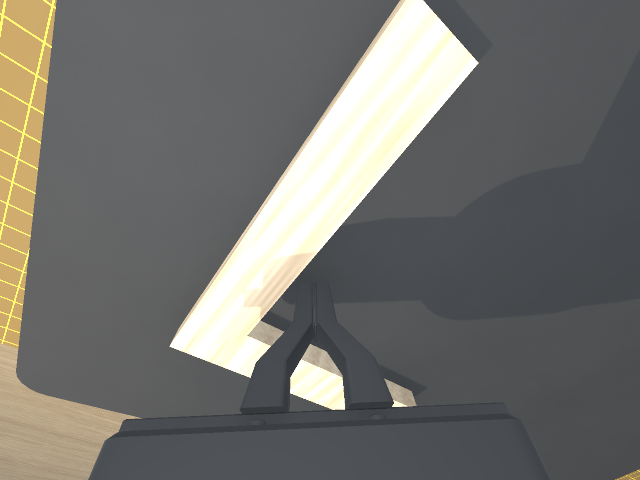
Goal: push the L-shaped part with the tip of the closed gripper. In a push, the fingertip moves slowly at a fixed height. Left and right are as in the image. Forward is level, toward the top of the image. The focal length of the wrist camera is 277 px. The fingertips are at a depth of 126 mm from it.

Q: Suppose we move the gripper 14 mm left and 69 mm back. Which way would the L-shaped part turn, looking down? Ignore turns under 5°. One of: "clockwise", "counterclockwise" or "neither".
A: neither

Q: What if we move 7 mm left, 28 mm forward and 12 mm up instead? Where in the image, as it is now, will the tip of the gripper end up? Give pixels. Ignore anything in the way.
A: [294, 253]

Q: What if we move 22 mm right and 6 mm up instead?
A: [363, 299]
